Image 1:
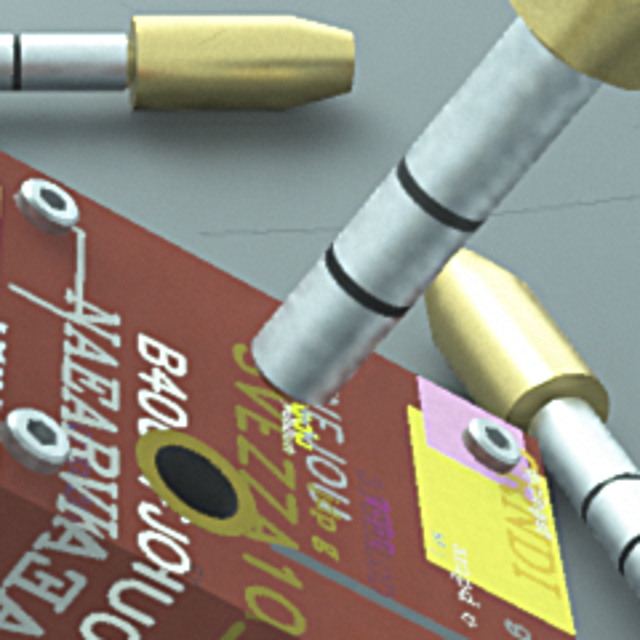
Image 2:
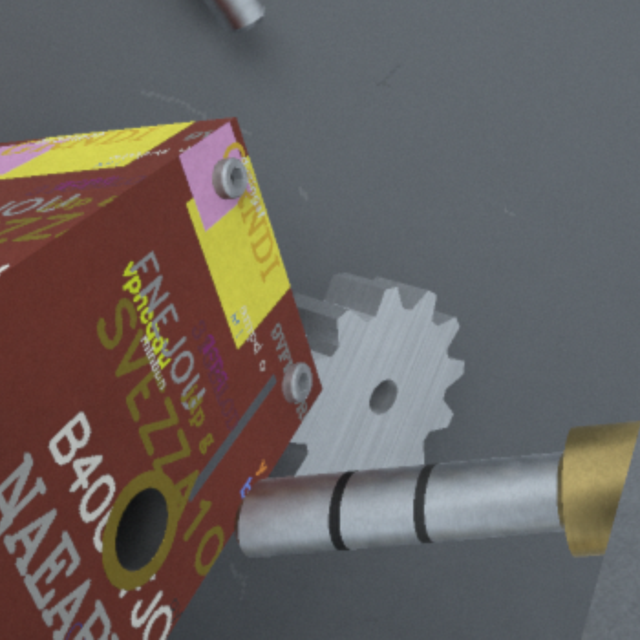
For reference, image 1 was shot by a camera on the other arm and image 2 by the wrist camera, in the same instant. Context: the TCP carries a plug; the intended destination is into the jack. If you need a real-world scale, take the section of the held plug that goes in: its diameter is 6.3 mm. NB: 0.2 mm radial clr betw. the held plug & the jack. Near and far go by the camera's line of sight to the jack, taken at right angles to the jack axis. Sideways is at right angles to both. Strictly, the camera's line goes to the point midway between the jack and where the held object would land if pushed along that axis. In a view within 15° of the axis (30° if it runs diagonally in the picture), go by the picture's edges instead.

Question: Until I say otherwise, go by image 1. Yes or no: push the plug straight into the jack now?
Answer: Yes. It's lined up and straight, so push it straight in.
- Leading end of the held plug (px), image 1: [284, 379]
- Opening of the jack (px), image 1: [196, 482]
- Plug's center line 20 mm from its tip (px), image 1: [473, 154]
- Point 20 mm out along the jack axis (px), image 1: [374, 270]
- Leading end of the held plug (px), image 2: [249, 518]
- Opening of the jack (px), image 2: [142, 528]
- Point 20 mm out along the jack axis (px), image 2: [356, 509]
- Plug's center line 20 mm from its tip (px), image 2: [465, 499]
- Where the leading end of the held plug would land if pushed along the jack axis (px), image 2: [143, 527]
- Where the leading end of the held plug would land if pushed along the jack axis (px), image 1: [197, 482]

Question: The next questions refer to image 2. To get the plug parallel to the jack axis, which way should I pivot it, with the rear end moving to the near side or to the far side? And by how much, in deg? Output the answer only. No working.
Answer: 0°
